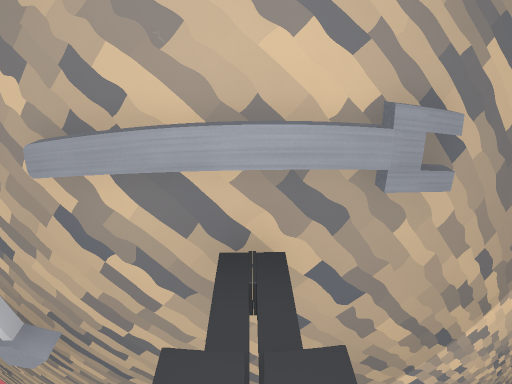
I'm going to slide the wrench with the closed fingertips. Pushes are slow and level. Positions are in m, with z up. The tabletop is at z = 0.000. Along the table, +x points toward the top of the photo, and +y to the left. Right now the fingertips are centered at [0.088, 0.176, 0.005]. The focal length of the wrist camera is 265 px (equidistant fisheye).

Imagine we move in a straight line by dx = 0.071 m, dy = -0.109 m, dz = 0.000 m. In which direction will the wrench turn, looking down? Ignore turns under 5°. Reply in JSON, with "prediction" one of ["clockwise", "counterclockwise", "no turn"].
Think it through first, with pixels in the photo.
The push goes from [252, 267] to [484, 122].
In the photo, it goes mostly right.
The center of mass is at [256, 144].
The push's line passes below the center of mass.
Pushing right, below the center of mass, turns it counterclockwise.
Answer: {"prediction": "counterclockwise"}

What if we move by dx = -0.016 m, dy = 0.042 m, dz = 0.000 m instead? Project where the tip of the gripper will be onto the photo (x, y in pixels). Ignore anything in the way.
[166, 290]
